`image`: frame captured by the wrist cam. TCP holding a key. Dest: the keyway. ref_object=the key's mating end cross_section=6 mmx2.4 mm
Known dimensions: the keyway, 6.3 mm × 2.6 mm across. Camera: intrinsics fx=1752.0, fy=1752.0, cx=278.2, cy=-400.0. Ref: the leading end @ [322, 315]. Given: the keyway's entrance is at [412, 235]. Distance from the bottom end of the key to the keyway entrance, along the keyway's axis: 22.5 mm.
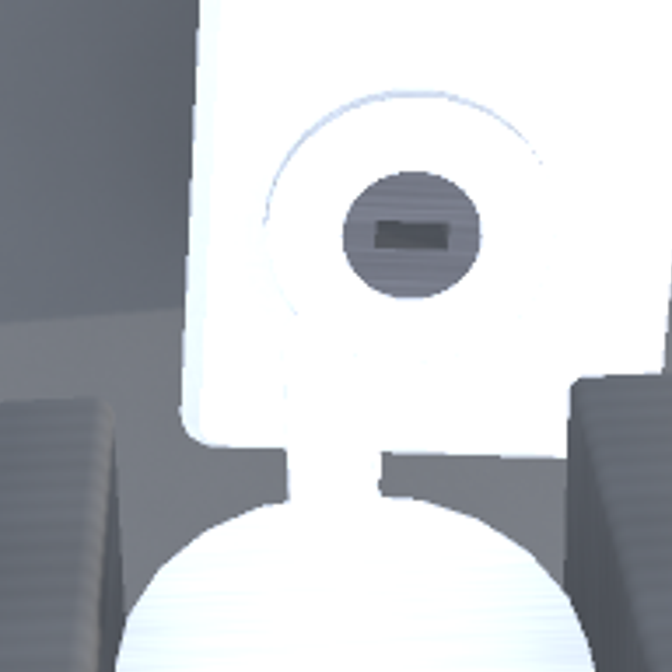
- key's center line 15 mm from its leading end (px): [335, 471]
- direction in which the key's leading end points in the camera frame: [-0.03, -0.27, 0.96]
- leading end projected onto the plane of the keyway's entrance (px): [310, 159]
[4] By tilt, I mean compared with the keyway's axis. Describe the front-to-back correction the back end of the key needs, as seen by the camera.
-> Leaning toward the camera
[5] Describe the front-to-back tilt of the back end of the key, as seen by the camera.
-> Leaning away from the camera
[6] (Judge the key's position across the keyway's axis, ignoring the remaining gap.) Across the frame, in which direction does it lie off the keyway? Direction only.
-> left
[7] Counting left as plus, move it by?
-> -7.8 mm
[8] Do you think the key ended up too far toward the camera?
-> Yes
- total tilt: 5°
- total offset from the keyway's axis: 11.3 mm
